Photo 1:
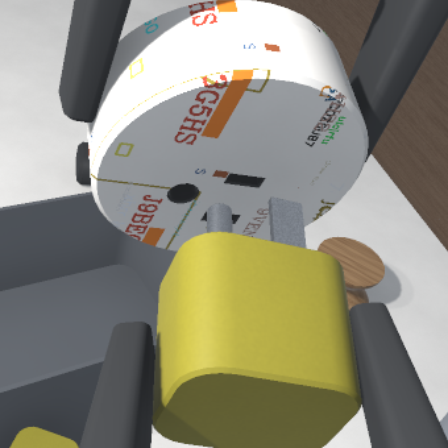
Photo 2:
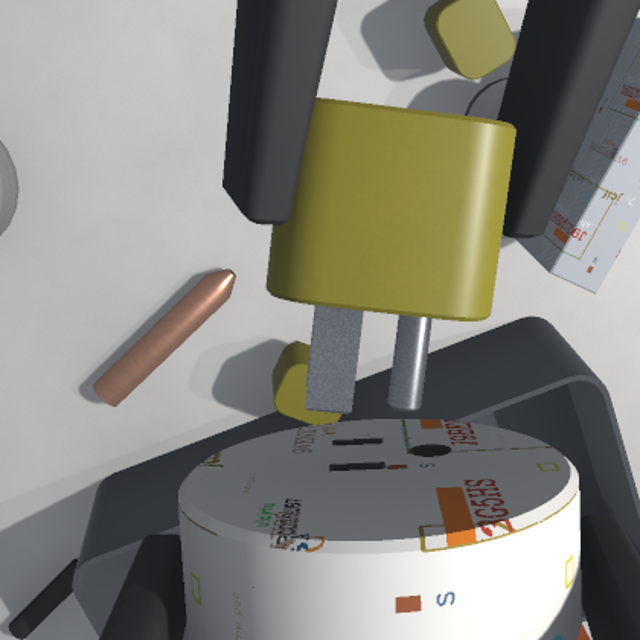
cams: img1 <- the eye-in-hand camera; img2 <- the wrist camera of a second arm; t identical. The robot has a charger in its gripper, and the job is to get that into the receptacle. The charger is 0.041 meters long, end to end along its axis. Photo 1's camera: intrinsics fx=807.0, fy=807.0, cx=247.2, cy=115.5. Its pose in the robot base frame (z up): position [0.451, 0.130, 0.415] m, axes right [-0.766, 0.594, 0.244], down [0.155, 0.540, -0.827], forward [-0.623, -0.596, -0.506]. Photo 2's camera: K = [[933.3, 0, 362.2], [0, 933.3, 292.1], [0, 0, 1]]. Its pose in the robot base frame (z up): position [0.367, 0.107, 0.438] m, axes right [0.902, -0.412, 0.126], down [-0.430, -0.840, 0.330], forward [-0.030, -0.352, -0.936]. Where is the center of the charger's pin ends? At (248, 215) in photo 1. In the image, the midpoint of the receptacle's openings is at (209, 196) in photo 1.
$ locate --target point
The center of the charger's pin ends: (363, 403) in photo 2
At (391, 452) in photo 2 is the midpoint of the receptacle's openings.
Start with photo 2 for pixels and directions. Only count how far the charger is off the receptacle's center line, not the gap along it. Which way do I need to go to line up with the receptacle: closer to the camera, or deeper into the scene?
Deeper into the scene.

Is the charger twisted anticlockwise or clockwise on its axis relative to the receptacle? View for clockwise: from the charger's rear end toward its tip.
anticlockwise

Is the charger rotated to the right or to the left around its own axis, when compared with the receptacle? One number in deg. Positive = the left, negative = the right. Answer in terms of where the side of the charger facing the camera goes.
-3

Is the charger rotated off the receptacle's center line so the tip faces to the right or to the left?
left

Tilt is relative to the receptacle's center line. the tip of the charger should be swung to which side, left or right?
right

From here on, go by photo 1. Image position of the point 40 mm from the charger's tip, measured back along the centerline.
(255, 412)

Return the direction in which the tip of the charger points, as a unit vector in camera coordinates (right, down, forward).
[-0.03, -0.69, 0.72]

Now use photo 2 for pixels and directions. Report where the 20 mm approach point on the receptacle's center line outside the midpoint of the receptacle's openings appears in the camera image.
(385, 321)

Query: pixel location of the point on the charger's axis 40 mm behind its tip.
(397, 120)

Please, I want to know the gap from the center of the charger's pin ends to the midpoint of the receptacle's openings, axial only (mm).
9 mm

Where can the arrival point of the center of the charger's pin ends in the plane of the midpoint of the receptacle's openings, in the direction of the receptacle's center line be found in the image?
(366, 467)

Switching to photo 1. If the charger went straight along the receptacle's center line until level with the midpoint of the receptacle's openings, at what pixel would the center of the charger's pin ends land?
(239, 178)
